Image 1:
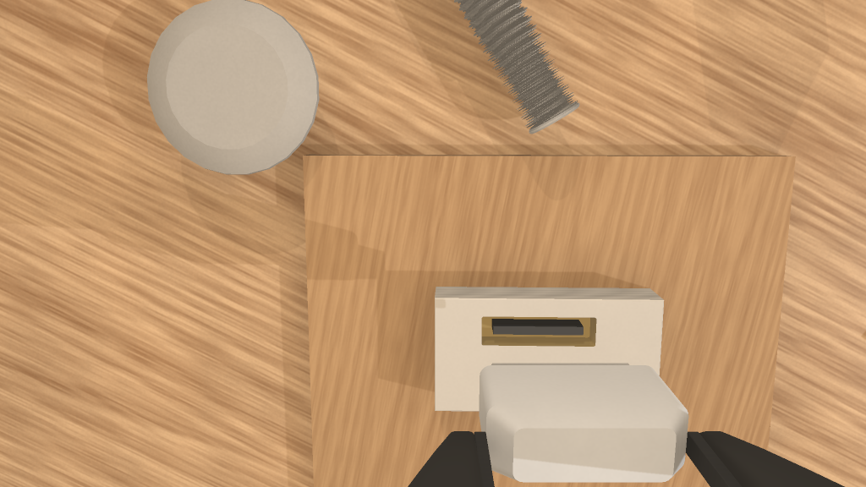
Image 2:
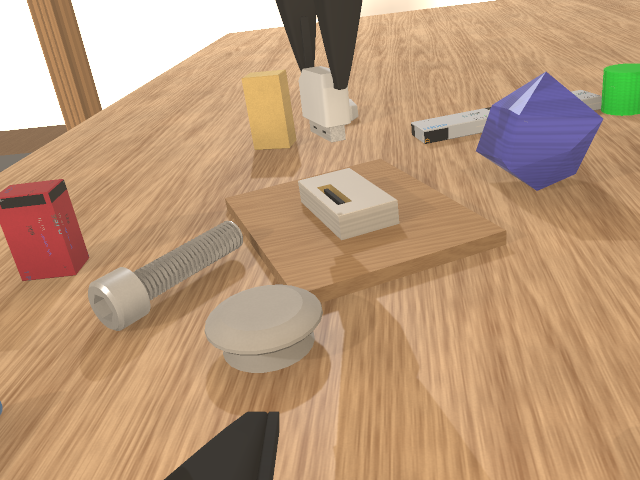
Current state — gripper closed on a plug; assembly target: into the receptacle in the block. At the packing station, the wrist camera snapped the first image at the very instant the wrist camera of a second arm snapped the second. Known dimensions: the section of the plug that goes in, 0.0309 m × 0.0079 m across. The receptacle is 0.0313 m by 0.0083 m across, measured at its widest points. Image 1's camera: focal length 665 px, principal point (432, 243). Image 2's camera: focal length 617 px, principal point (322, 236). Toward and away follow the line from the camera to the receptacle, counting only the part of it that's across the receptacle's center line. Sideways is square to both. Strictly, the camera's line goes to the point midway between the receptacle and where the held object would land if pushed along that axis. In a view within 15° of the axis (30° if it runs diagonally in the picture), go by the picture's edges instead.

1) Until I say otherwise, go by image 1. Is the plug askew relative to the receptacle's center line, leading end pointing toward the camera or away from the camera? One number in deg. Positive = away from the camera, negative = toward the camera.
-3
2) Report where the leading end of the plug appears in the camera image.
(559, 378)
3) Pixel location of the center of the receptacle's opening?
(538, 331)
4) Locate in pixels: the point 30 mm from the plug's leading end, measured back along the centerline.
(589, 446)
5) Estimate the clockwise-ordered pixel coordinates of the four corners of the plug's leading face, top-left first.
(491, 362), (628, 362), (626, 395), (490, 395)
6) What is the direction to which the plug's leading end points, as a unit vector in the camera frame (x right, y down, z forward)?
[0.00, -0.21, 0.98]
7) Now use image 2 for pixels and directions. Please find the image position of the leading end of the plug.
(327, 135)
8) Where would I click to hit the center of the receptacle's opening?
(333, 194)
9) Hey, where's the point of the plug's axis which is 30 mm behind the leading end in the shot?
(321, 76)
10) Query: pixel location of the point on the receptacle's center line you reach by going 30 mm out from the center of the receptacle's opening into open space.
(326, 140)
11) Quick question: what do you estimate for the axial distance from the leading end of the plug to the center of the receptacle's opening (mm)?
32.5 mm
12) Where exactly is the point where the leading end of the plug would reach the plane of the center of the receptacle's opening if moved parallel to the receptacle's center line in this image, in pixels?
(334, 193)
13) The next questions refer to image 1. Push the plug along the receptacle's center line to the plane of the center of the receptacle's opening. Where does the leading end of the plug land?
(541, 334)
